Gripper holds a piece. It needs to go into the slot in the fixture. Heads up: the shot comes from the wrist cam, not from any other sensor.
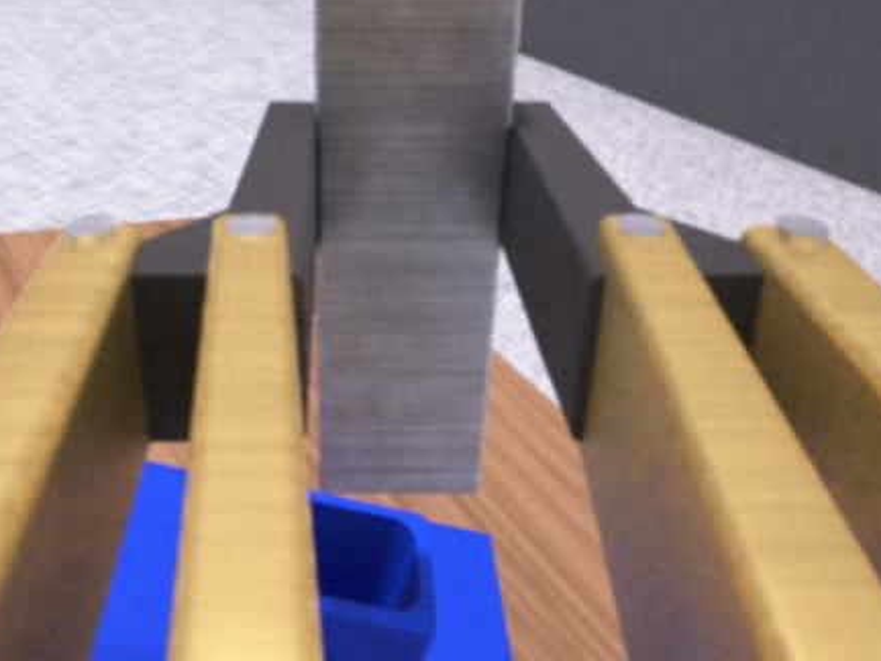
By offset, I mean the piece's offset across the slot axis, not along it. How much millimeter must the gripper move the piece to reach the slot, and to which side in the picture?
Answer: 6.4 mm to the left
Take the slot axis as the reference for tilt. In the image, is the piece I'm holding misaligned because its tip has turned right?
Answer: Yes
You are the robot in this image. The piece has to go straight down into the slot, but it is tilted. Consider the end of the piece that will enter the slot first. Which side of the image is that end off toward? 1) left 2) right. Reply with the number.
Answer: 2
